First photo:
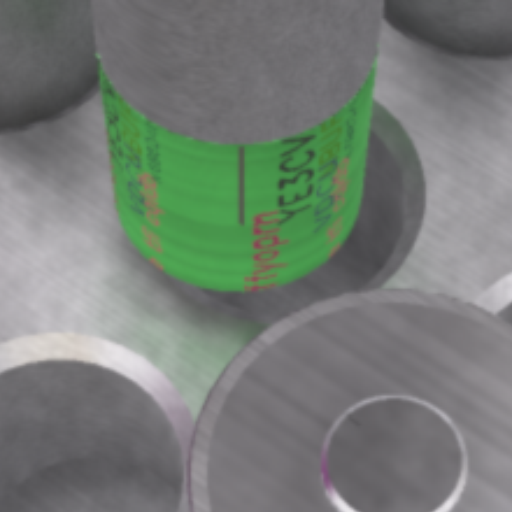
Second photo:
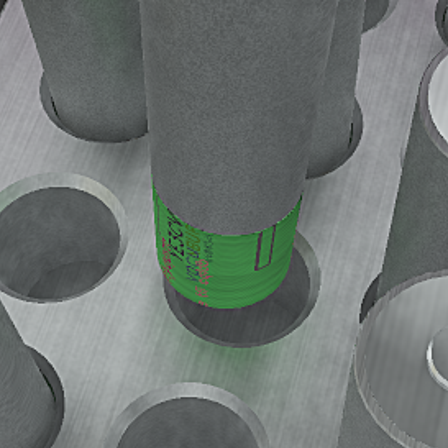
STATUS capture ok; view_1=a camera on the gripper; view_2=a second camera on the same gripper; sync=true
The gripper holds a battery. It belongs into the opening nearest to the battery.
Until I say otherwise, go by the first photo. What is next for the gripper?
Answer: Swing the battery's upper end 3° to the left and 4° nearer to the camera, pivoting on its tip. Shift the battery 3.7 mm to the right and 1.2 mm further from the camera. Then slide it straight in.
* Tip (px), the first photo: [237, 188]
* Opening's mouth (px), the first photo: [281, 193]
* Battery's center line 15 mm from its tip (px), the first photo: [237, 69]
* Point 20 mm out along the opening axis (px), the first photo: [275, 50]
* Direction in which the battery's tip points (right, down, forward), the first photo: [-0.01, 0.39, 0.92]
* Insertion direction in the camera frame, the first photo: [0.04, 0.32, 0.95]
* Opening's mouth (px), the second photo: [242, 277]
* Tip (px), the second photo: [224, 250]
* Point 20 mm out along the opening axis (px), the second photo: [237, 197]
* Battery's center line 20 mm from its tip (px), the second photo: [229, 167]
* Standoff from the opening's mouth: 3.3 mm
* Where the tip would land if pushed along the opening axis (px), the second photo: [225, 262]
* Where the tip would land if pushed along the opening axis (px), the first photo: [239, 208]
